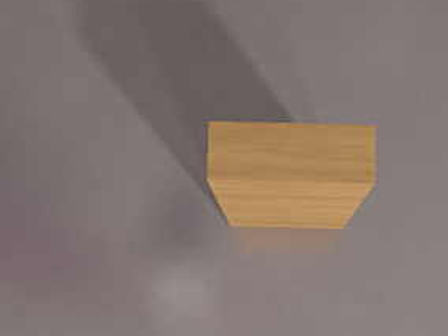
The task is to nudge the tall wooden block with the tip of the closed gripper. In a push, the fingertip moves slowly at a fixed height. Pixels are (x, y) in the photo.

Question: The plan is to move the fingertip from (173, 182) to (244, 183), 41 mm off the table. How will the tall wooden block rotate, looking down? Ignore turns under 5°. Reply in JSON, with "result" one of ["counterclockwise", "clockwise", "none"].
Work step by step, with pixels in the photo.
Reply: In the photo, it goes mostly right.
The center of mass is at (288, 185).
The push's line passes through the center of mass.
Pushing right, through the center of mass, slides it with almost no turn.
Answer: {"result": "none"}
